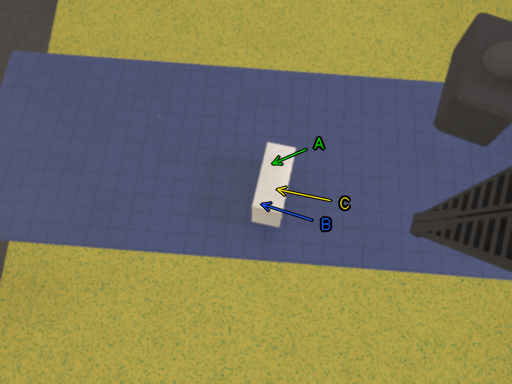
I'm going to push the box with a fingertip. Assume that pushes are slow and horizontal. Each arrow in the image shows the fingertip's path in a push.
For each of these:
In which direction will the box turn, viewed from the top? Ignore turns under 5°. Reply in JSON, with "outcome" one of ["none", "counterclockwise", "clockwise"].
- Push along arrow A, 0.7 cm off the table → {"outcome": "counterclockwise"}
